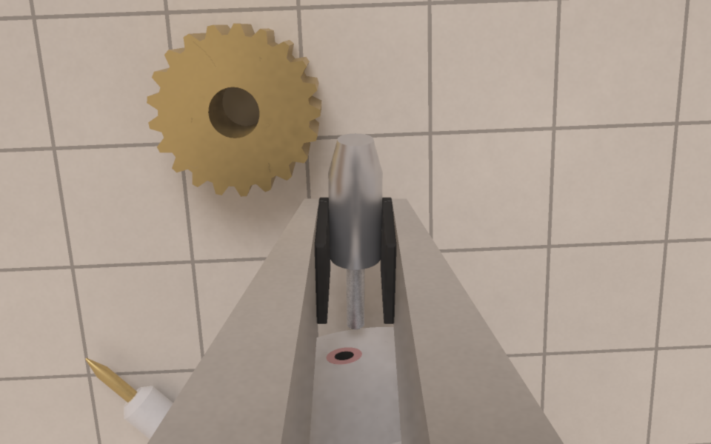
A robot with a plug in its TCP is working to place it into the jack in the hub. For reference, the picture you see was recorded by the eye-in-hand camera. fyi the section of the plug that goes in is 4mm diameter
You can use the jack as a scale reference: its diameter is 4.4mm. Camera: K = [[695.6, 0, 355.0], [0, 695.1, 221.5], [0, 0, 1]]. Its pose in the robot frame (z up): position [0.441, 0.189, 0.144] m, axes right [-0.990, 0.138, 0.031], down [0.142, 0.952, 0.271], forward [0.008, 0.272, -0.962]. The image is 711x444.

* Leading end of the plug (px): (355, 326)
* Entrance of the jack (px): (344, 355)
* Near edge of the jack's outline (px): (344, 360)
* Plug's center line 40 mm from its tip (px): (355, 160)
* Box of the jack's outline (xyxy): [334, 351, 354, 360]
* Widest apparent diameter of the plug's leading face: 12 px
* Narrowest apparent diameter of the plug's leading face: 7 px
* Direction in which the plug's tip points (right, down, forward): [0.00, 0.89, 0.45]
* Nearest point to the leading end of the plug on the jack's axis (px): (341, 339)

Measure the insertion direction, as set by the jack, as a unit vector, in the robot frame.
[0.02, 1.00, 0.00]

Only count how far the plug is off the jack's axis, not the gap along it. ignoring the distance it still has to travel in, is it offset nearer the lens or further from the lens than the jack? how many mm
further from the lens, 6 mm

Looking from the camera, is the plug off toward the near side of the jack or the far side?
Far side

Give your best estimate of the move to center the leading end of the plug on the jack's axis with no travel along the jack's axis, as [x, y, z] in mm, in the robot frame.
[3.1, -0.1, 5.9]

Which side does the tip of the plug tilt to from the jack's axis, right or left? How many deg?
Left, 6°

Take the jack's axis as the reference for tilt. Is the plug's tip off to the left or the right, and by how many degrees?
The left, 6°

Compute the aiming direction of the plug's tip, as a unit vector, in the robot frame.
[0.13, 0.97, -0.19]

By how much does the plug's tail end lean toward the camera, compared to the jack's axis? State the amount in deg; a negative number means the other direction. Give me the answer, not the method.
11

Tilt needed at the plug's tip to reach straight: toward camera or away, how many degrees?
Toward, 11°

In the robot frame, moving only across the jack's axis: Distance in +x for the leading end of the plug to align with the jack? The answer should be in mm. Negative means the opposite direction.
3
